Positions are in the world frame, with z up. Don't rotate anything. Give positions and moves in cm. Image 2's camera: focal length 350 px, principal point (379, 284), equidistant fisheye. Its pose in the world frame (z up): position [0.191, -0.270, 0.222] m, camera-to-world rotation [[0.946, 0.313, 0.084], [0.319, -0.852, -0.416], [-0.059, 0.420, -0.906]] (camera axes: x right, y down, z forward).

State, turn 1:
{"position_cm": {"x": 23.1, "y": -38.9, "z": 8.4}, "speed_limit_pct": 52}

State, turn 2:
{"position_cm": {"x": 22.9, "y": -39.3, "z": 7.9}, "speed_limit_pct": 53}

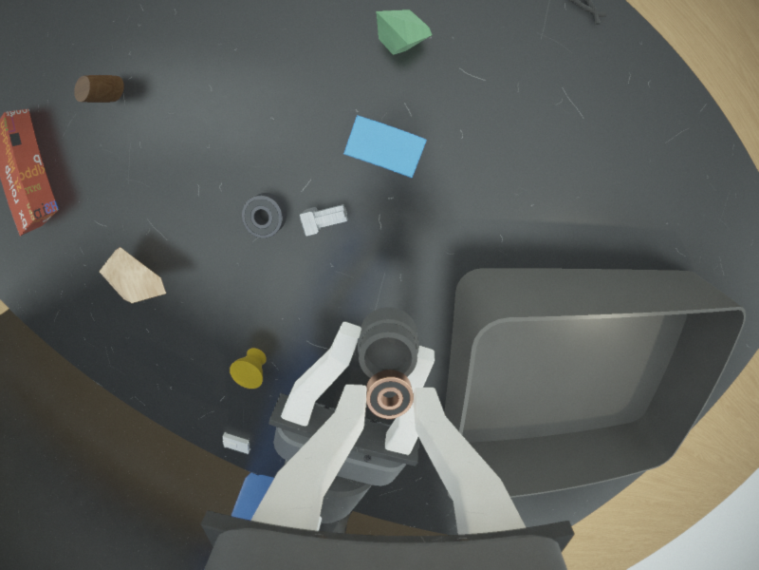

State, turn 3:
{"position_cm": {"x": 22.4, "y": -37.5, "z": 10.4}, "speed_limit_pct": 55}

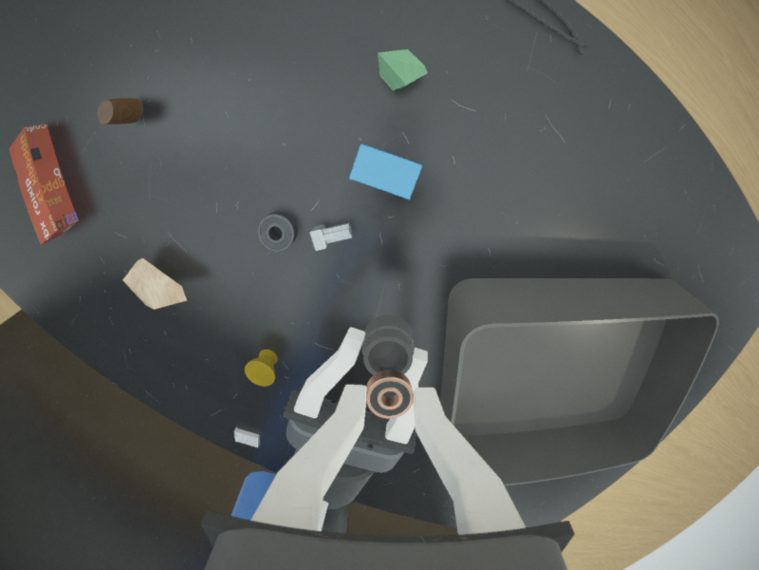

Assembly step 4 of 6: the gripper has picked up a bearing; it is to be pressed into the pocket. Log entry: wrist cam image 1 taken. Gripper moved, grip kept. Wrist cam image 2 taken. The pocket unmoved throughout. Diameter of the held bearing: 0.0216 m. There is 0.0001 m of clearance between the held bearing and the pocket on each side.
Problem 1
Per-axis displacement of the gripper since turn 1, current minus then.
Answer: {"x": -0.7, "y": 1.4, "z": 2.0}
